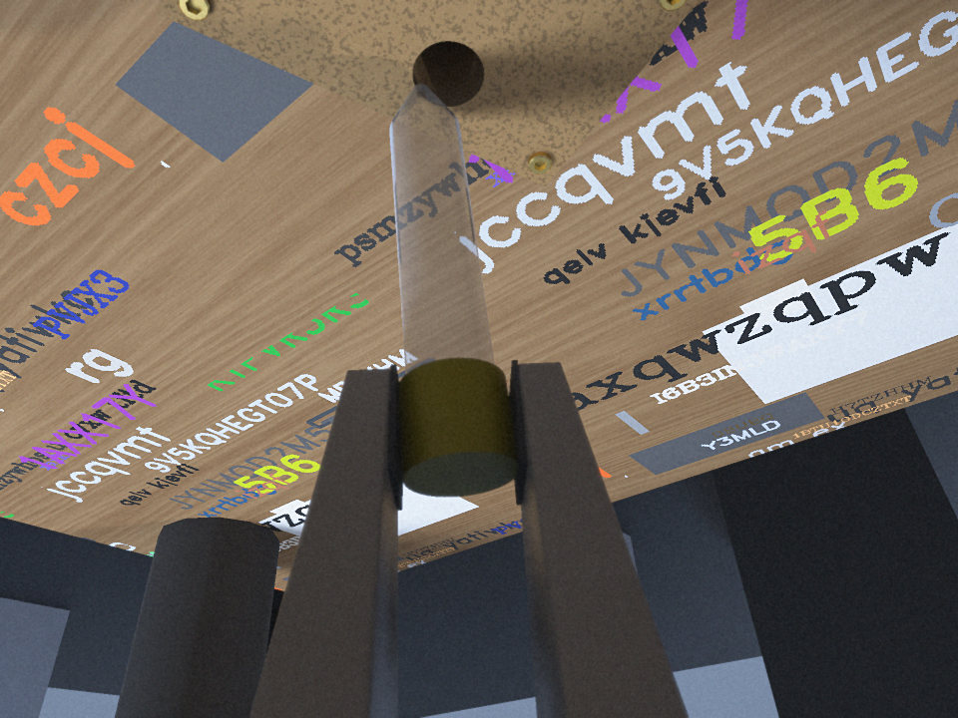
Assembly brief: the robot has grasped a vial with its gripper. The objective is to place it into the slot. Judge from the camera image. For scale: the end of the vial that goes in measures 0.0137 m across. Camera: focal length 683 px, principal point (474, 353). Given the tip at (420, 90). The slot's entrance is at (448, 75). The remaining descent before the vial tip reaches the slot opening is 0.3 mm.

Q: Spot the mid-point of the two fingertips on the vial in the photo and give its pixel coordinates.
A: (455, 387)
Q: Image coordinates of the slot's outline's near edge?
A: (448, 41)
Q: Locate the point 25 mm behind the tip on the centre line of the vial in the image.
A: (429, 177)
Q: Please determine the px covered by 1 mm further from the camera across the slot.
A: 4.6
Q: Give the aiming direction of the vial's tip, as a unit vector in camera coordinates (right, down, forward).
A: [-0.11, -0.85, 0.52]
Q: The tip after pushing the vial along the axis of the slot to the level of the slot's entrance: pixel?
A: (420, 90)
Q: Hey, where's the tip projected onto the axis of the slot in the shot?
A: (448, 76)
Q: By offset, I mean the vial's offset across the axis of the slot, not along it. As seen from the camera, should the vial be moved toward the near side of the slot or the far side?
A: near
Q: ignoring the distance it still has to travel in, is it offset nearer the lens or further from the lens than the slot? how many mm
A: further from the lens, 3.3 mm
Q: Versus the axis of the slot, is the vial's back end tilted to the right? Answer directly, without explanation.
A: yes
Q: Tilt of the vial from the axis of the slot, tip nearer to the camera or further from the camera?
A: nearer
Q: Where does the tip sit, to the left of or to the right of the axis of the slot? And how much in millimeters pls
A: left, 5.7 mm
